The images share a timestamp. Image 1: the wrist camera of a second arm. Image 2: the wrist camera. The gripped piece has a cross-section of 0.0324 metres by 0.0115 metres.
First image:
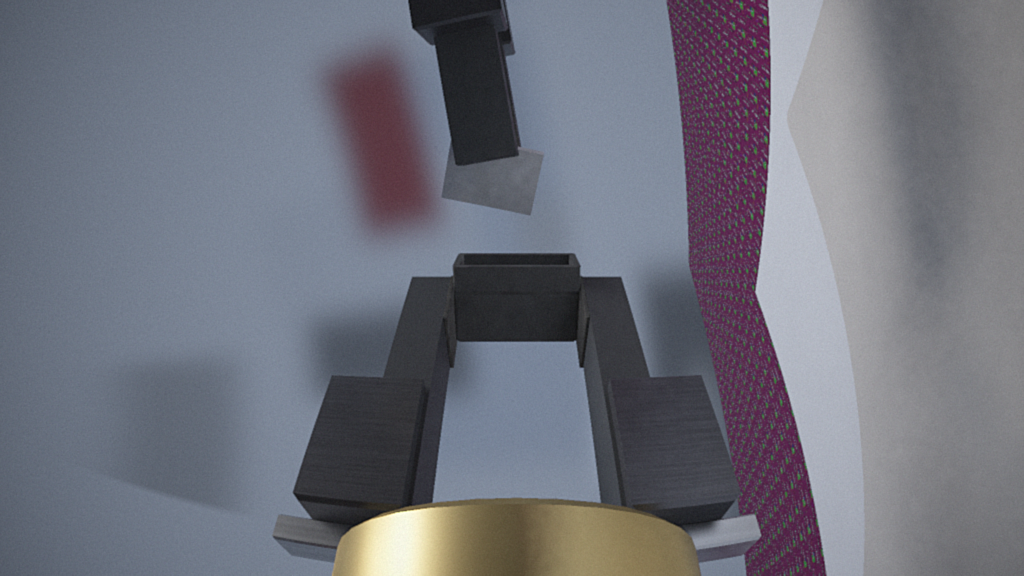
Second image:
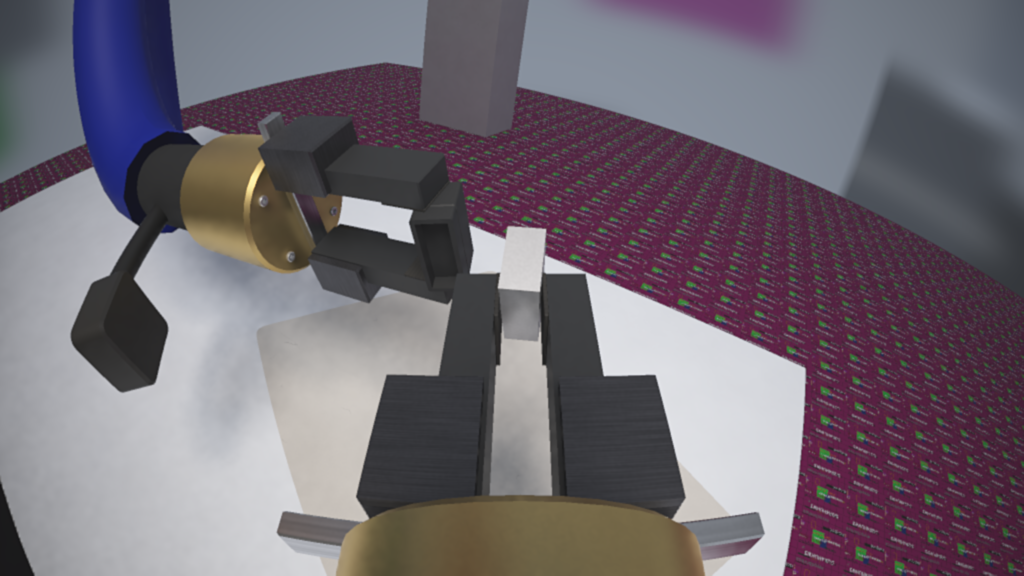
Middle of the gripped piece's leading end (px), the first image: x=487, y=203
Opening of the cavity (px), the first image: x=516, y=259
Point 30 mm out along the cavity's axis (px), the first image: x=516, y=158
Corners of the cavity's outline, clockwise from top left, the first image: x=463, y=254, x=569, y=254, x=573, y=264, x=459, y=264
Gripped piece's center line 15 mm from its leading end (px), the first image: x=495, y=163
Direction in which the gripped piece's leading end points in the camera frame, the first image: [-0.20, 0.90, 0.39]
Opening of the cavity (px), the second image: x=439, y=258
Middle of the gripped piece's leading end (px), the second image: x=527, y=258
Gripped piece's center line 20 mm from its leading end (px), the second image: x=520, y=311
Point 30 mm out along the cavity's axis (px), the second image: x=424, y=320
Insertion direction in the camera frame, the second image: [0.06, -0.74, 0.67]
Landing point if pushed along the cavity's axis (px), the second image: x=528, y=234
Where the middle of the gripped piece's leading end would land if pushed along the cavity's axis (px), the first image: x=488, y=235

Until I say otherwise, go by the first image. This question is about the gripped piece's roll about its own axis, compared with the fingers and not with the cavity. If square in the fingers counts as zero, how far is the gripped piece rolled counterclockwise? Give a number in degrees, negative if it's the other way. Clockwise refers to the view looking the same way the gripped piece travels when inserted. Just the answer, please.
1.2

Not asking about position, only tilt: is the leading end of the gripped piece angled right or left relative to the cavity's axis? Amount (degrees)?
Left, 11.2°

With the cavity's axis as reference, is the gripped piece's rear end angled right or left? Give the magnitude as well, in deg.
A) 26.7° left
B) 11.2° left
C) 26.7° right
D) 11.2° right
D

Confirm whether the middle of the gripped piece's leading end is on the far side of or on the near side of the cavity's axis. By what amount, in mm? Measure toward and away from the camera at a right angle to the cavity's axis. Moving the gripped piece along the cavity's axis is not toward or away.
Far side, 34.3 mm

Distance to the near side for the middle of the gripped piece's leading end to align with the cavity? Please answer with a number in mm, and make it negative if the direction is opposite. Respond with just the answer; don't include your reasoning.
34.3

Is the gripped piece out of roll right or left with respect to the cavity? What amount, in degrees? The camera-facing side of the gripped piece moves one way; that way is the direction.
Left, 3.4°

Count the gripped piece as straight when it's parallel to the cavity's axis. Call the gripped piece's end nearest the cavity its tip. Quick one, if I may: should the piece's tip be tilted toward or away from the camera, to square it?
Toward

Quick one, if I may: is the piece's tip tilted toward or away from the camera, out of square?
Away

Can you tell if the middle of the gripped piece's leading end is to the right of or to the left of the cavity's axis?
Left

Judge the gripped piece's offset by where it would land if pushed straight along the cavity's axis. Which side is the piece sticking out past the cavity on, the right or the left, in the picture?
left

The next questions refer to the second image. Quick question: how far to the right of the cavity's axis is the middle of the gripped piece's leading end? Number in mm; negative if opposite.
30.5

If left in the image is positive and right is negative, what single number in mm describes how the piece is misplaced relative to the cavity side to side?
-30.5 mm
